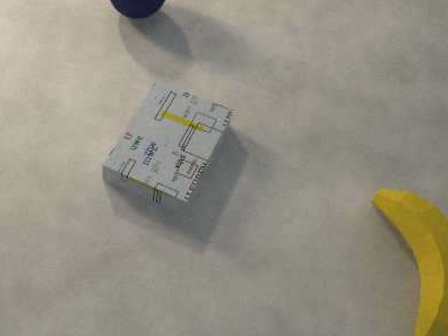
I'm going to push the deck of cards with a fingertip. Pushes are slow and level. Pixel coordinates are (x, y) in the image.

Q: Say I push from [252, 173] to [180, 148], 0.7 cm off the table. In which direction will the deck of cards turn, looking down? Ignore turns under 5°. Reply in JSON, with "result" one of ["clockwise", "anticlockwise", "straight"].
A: {"result": "straight"}

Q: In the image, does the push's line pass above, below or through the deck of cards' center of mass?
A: Through it

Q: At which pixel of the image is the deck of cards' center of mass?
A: [169, 144]

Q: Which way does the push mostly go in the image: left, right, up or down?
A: left
